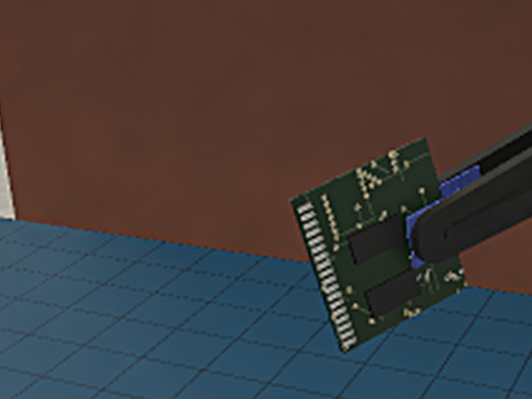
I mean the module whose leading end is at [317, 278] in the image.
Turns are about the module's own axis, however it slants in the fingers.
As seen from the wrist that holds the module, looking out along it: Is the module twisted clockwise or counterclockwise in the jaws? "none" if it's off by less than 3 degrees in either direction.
clockwise
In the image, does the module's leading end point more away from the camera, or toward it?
toward
